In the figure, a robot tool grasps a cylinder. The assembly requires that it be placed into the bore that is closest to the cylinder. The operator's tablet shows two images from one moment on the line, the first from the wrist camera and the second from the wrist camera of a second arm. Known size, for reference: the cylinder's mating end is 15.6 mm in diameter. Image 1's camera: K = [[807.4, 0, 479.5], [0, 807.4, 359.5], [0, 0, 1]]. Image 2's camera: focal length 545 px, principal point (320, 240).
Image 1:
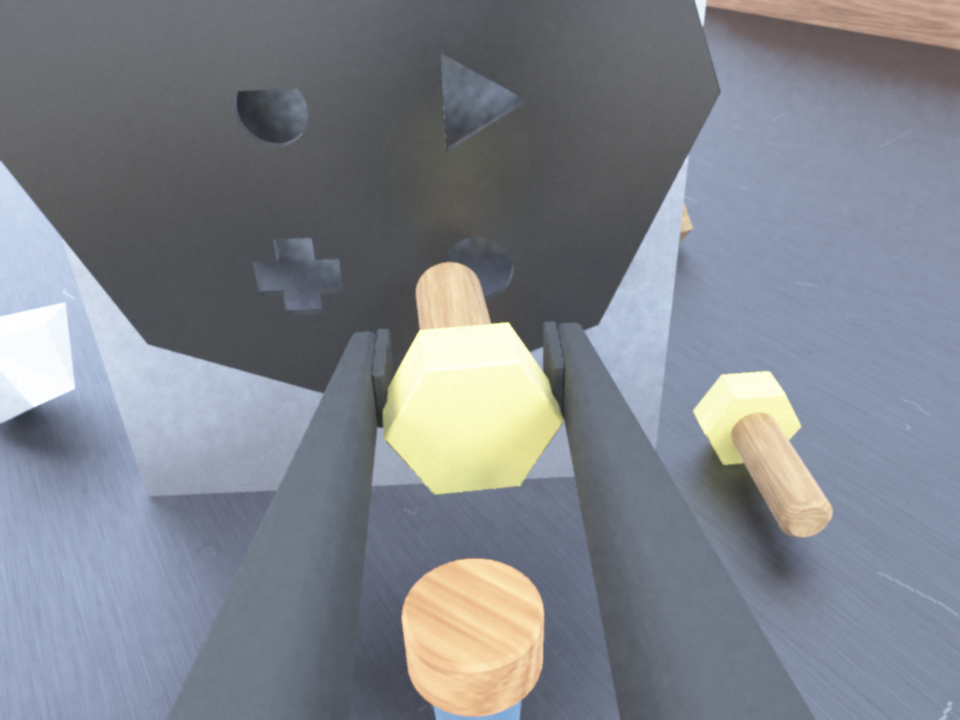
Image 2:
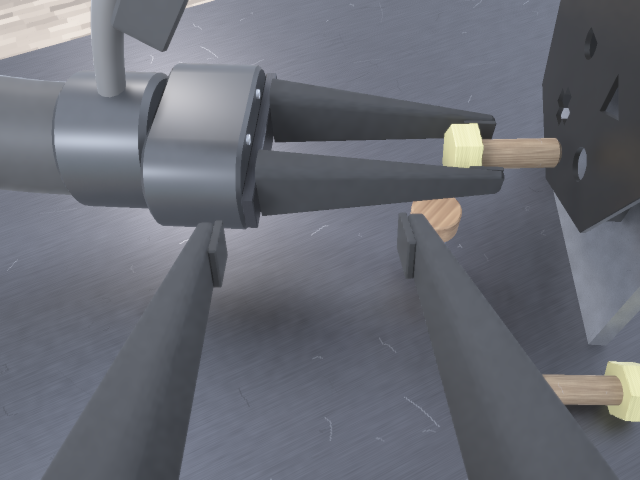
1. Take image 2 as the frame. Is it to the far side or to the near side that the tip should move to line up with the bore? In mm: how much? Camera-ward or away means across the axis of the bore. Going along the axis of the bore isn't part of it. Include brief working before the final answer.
Image 2: tip at (557, 152), bore at (579, 164)
Image 1: tip at (447, 288), bore at (477, 270)
Let g be the gap along the axis, d the offset away from image 2's camera, and s the offset downward in image 2
s ≈ -5.6 mm
In image 2 it looks 11.2 mm out along the axis: 0.93 g + 0.36 d = 11.2
In image 1 it looks -7.4 mm across the axis (right is positive): -0.73 d + 0.68 s = -7.4
Solving: g = 10.1 mm, d = 4.9 mm
Answer: near side, 4.9 mm

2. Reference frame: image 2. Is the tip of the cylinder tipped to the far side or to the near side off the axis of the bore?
far side

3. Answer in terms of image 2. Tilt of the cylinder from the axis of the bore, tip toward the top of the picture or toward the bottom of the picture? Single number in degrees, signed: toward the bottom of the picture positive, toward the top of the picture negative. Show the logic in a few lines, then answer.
Tip at (557, 152)
50 mm back along its center line: (463, 154)
If it were straight, that would be at (462, 149)
The difference has a component of 5.1 px toward the bottom of the picture
At about 1.9 px/mm, that's 5.1 / 1.9 = 2.7 mm
Its tail end leans asin(2.7 / 50) = 3° that way, so its tip points toward the top of the picture
Answer: -3
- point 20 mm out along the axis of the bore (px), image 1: (480, 308)
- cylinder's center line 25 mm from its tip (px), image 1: (457, 340)
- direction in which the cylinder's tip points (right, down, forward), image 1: [-0.12, -0.52, 0.84]
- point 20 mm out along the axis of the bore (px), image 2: (540, 162)
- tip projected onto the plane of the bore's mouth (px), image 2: (576, 153)
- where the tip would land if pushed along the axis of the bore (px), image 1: (447, 269)

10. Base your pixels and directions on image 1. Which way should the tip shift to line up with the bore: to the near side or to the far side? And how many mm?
far side, 0.4 mm
